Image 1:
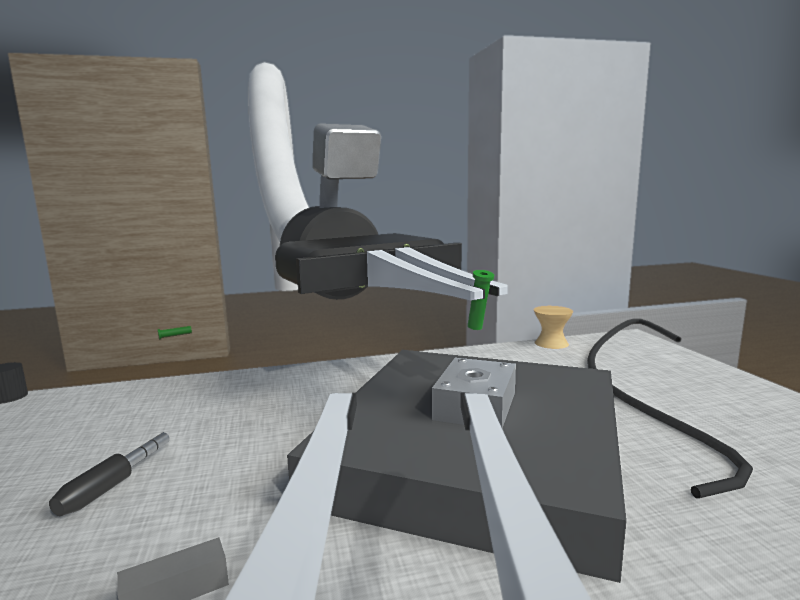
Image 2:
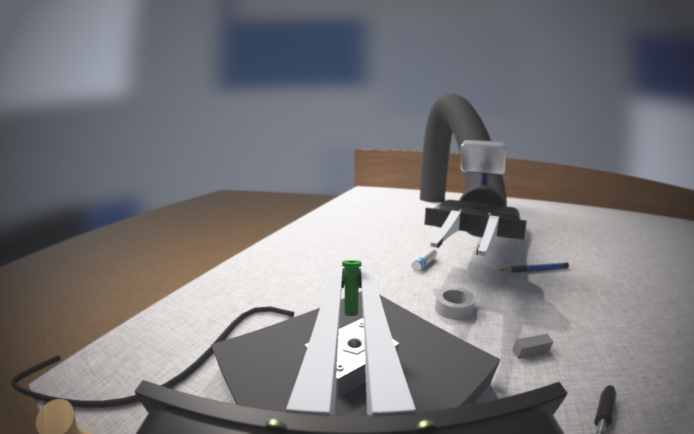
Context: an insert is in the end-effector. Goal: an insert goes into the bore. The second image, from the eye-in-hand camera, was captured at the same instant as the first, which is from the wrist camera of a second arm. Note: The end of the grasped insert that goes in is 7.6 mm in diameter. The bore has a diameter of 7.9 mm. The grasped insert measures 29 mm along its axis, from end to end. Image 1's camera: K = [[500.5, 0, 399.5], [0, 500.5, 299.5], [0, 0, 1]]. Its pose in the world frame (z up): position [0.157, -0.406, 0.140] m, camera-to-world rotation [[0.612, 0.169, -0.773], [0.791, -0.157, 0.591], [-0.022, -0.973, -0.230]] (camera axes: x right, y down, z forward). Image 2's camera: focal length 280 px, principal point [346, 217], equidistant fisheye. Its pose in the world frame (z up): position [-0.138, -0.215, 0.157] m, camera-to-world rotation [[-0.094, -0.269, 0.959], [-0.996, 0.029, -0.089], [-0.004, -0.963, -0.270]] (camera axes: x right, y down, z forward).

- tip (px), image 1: [474, 326]
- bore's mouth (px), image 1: [474, 374]
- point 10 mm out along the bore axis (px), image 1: [474, 355]
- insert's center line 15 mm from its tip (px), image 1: [479, 299]
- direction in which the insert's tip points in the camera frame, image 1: [-0.09, 0.91, 0.41]
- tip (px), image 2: [351, 313]
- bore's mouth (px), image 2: [354, 343]
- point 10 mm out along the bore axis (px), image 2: [355, 330]
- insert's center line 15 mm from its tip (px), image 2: [351, 287]
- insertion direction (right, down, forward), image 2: [0.00, 0.96, 0.27]
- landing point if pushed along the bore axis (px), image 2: [351, 346]
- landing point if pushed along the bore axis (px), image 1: [474, 371]
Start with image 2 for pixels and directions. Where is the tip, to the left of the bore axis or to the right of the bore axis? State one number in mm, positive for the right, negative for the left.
-2.2
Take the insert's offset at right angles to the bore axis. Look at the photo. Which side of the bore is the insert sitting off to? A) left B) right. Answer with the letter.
A
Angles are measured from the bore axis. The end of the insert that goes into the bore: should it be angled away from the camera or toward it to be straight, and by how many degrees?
Away from the camera, 12.7°
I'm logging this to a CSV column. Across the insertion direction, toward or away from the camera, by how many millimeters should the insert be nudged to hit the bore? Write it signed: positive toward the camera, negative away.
-2.7
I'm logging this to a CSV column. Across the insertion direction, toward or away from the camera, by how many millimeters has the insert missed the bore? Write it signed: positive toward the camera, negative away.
2.7
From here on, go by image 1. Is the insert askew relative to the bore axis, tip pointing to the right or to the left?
left
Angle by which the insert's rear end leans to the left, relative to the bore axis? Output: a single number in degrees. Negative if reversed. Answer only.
-7.8
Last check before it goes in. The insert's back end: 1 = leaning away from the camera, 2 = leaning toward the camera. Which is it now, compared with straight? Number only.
2
